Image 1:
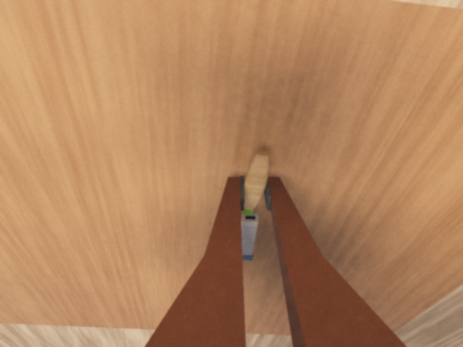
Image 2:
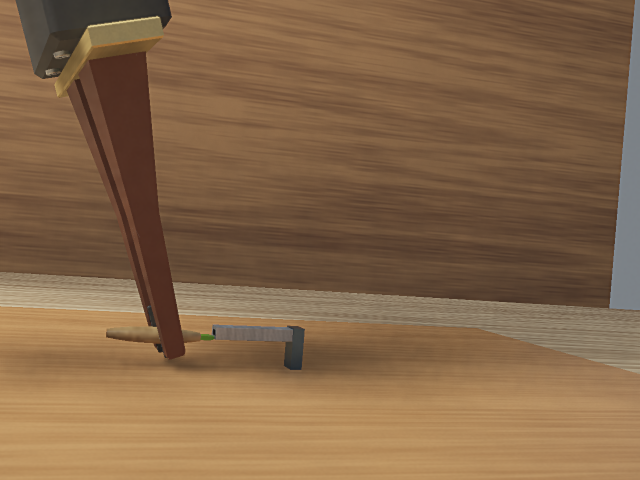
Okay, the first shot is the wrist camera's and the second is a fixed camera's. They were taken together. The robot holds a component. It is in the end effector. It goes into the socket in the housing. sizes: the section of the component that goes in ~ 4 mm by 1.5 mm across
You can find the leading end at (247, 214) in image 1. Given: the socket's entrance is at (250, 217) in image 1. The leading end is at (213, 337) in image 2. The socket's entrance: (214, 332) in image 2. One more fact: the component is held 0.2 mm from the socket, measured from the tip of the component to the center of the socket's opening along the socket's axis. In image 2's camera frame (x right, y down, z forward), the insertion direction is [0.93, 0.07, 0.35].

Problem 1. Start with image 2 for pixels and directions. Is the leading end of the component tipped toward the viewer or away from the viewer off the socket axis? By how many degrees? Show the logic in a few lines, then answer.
If it were straight, the component would be seen about 77° from end-on
It's seen about 81° from end-on
Its tail end leans 81 - 77 = 4° away from the viewer, so its leading end points toward the viewer
Final answer: Toward, 4°

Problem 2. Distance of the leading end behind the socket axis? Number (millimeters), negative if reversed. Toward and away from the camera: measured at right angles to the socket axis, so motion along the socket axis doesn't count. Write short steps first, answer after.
Image 2: leading end at (213, 337), socket at (214, 332)
Image 1: leading end at (247, 214), socket at (250, 217)
Let g be the gap along the axis, d the offset away from image 2's camera, and s the offset downward in image 2
s ≈ 2.0 mm
In image 2 it looks 0.0 mm out along the axis: 0.97 g + 0.23 d = 0.0
In image 1 it looks -1.5 mm across the axis (right is positive): 0.96 d - 0.29 s = -1.5
Solving: g = 0.2 mm, d = -1.0 mm
Final answer: -1.0

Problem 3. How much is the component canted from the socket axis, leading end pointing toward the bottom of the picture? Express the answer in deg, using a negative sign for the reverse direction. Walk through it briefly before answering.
Leading end at (213, 337)
30 mm back along its center line: (129, 333)
If it were straight, that would be at (129, 335)
The difference has a component of 1.1 px toward the top of the picture
At about 2.87 px/mm, that's 1.1 / 2.87 = 0.4 mm
Its tail end leans asin(0.4 / 30) = 1° that way, so its leading end points toward the bottom of the picture
Final answer: 1
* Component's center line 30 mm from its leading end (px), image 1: (259, 167)
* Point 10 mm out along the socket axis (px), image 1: (252, 203)
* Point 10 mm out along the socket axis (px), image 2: (186, 331)
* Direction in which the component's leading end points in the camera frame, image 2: [0.95, 0.08, 0.29]
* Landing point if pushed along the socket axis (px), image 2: (214, 337)
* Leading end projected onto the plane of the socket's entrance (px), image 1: (247, 214)
